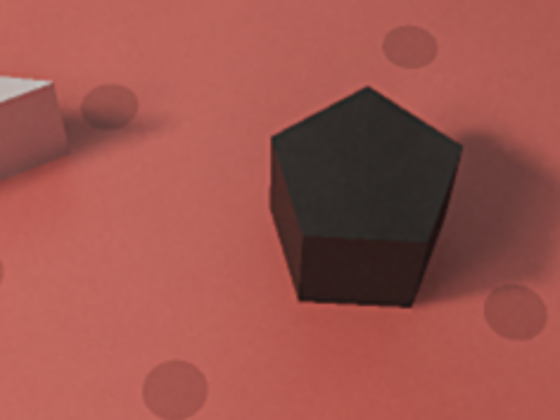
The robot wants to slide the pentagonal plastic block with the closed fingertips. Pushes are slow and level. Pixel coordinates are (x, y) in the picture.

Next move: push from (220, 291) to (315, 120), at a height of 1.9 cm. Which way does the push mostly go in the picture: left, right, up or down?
up

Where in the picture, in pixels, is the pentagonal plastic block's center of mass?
(361, 204)

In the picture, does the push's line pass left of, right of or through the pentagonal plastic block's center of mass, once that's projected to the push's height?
Left of it

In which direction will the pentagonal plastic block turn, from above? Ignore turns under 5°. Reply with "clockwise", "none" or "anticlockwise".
clockwise
